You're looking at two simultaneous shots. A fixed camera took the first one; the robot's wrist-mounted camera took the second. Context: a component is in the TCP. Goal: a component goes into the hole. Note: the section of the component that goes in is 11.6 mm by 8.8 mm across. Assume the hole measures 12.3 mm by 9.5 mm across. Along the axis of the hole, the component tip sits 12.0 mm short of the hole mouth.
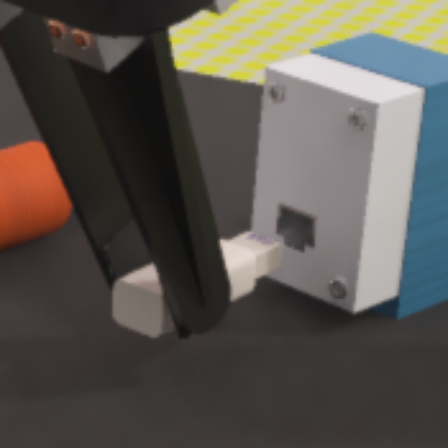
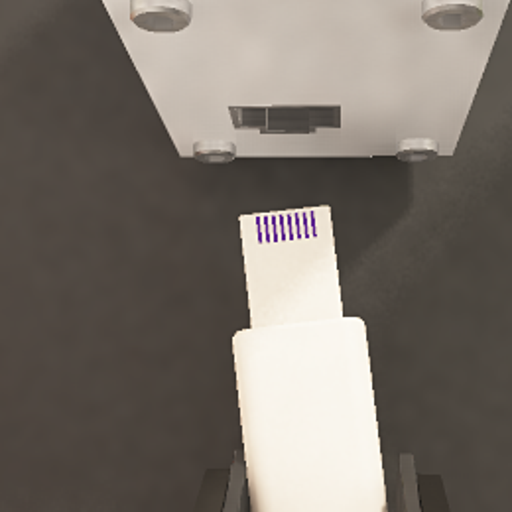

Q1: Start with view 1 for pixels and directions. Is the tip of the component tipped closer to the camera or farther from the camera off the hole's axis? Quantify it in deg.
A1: Farther, 5.8 degrees
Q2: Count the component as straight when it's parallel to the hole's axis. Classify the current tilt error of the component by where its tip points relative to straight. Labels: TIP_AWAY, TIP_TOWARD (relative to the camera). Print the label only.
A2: TIP_AWAY
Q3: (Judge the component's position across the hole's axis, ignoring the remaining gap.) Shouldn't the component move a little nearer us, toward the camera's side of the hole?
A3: Yes
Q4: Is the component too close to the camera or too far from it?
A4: Too far
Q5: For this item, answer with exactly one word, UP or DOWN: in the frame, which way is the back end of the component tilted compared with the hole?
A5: DOWN
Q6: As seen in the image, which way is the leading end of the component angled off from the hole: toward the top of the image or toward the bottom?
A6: top
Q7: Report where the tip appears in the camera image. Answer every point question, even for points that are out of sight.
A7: (264, 249)
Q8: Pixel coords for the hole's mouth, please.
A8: (296, 225)
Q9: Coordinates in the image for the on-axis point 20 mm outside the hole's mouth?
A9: (246, 243)
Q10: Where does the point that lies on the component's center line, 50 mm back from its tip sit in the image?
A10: (148, 303)
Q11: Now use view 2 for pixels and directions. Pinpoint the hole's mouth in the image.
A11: (285, 117)
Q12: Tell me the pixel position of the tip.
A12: (285, 215)
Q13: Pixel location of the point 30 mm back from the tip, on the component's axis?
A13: (311, 444)
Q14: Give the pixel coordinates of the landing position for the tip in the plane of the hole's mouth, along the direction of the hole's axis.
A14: (285, 126)
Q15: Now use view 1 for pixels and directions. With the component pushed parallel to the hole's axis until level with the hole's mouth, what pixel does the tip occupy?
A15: (294, 238)
